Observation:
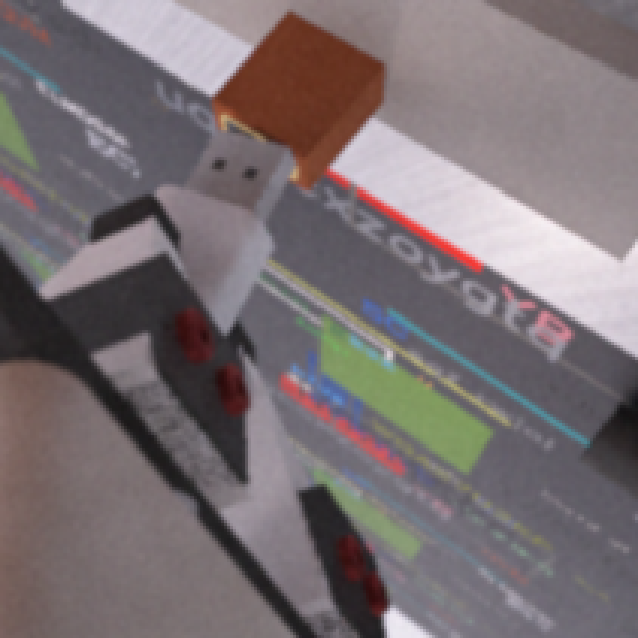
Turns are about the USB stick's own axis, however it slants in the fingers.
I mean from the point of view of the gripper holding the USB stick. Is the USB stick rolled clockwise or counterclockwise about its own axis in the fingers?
Clockwise
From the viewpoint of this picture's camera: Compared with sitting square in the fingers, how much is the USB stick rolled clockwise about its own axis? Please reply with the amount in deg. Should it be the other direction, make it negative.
18
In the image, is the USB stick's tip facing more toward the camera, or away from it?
Away
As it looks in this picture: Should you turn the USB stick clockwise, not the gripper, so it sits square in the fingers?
No
